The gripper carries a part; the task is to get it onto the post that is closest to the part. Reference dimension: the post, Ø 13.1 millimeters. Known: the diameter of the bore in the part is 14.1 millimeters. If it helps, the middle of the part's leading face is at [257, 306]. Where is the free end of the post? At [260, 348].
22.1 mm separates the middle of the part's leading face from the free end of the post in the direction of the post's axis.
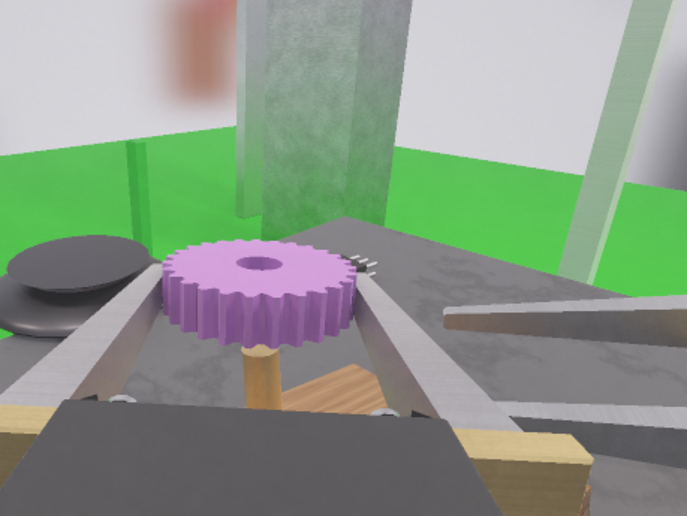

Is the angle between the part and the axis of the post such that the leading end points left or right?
Left
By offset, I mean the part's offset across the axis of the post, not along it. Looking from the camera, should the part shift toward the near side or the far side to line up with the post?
Far side
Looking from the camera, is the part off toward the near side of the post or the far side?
Near side
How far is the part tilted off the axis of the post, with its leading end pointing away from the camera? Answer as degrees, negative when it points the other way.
0.9
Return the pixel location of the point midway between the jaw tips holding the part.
[258, 277]
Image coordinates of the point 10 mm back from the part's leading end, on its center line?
[258, 275]
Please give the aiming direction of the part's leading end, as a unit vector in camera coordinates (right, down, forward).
[-0.03, 0.96, 0.27]
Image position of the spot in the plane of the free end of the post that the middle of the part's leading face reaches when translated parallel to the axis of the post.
[262, 371]
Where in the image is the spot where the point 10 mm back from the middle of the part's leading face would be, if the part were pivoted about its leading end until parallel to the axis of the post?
[255, 275]
